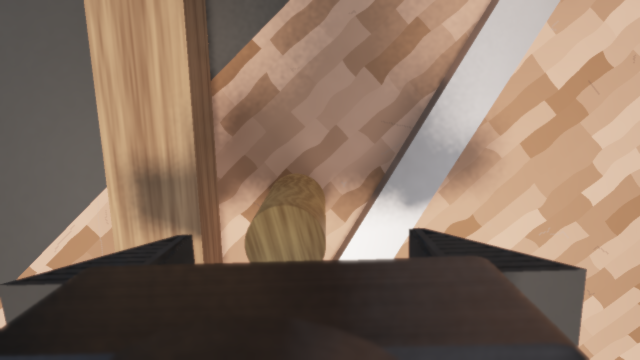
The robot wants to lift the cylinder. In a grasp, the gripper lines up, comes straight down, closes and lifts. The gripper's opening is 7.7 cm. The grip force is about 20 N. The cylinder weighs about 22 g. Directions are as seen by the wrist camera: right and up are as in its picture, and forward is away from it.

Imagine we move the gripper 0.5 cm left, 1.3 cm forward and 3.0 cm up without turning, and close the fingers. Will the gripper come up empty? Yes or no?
Yes

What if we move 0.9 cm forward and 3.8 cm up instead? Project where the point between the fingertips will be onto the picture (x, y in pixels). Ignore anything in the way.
(302, 149)

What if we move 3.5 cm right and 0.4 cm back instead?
(401, 255)

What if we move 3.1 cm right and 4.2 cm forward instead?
(372, 236)

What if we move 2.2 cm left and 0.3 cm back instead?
(238, 254)

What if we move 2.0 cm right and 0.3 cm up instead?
(355, 244)
